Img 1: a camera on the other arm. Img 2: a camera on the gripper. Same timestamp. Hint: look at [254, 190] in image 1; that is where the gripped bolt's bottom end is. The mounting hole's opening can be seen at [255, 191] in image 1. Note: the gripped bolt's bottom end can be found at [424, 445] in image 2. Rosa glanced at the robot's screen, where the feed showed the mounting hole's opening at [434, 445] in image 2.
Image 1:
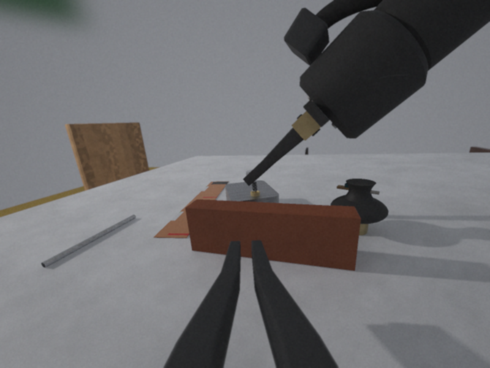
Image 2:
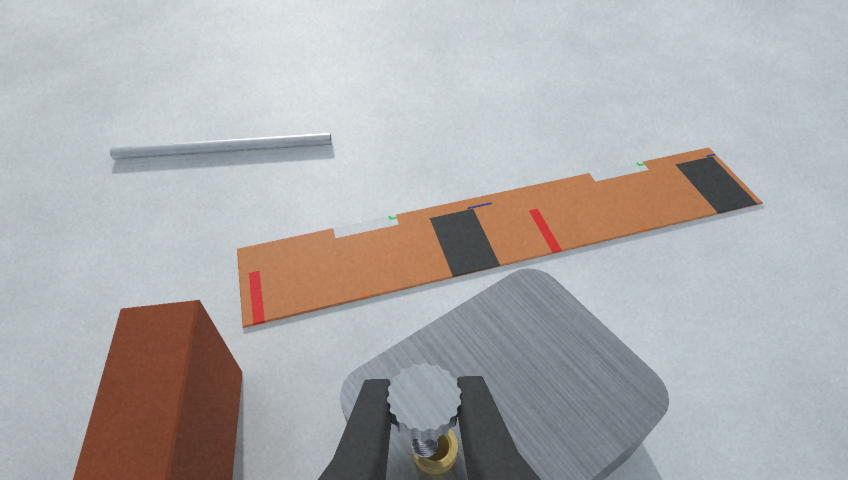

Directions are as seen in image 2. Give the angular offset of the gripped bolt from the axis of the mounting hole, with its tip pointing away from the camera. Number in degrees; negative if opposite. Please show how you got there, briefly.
Tip at [424, 445]
20 mm back along its center line: [424, 400]
If it were straight, that would be at [423, 408]
The difference has a component of 7.9 px farther from the camera
At about 4.95 px/mm, that's 7.9 / 4.95 = 1.6 mm
Its rear end leans asin(1.6 / 20) = 5° that way, so its tip points closer to the camera
Answer: -5
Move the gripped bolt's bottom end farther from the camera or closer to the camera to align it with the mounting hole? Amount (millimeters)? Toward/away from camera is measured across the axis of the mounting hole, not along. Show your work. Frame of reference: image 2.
Image 2: tip at [424, 445], mounting hole at [434, 445]
Image 1: tip at [254, 190], mounting hole at [255, 191]
Let g be the gap along the axis, d the offset away from image 2's camera, and s the offset to the right in image 2
s ≈ -2.3 mm
In image 2 it looks 0.0 mm out along the axis: 0.33 g + 0.94 d + 0.03 s = 0.0
In image 1 it looks 1.1 mm out along the axis: 0.95 g + 0.12 d + 0.3 s = 1.1
Solving: g = 2.0 mm, d = -0.6 mm
Answer: farther, 0.6 mm
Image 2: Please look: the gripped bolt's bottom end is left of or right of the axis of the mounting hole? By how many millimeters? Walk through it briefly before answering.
Tip at [424, 445], mounting hole at [434, 445]
Gap along the axis ≈ 2.0 mm
Pushed straight in, it lands at [424, 448]
Its miss has a component of 10.3 px left
Scale that way ≈ 4.45 px/mm
Offset = 10.3 / 4.45 = 2.3 mm
Answer: left, 2.3 mm
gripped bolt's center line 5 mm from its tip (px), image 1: [254, 186]
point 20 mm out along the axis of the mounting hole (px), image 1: [254, 174]
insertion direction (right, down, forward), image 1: [0.06, 0.95, 0.30]
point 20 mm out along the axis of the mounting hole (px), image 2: [435, 409]
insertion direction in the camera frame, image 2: [0.01, 0.65, 0.76]
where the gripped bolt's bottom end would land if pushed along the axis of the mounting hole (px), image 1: [255, 192]
